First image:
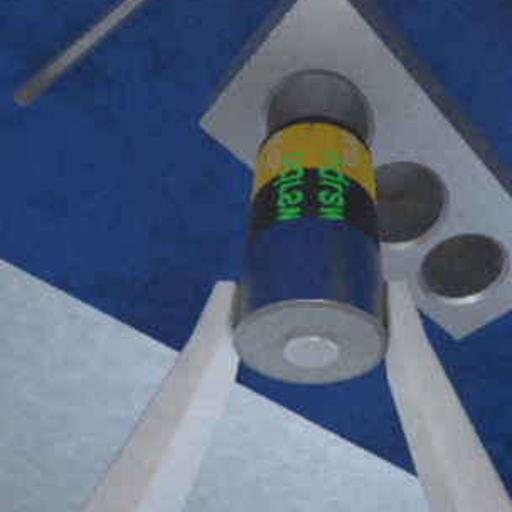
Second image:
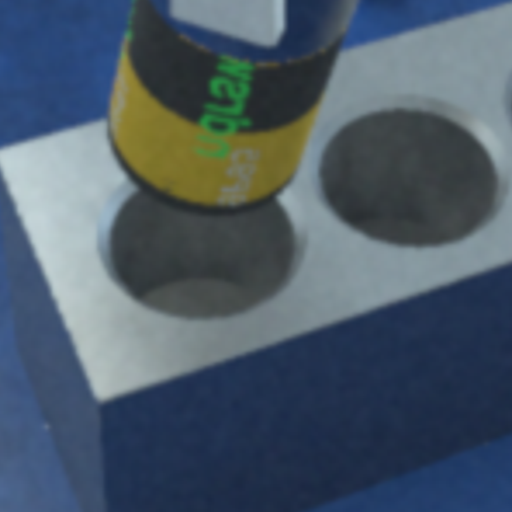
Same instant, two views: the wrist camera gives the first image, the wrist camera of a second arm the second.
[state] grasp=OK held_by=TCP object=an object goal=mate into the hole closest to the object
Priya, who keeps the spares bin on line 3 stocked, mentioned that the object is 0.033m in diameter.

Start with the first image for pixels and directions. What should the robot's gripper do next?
Swing the object's tail end 10 degrees toward the camera, pivoting on its leading end. Then guide it straight in.
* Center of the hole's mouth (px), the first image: [317, 130]
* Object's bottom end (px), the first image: [314, 167]
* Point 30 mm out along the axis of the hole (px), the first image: [313, 174]
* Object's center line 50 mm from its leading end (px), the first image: [312, 307]
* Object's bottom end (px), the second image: [204, 137]
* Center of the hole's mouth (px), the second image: [202, 233]
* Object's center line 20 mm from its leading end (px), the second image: [227, 59]
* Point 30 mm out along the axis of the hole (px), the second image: [203, 119]
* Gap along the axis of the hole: 25 mm
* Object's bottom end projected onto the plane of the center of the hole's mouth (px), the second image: [203, 233]
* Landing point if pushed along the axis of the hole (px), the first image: [317, 131]
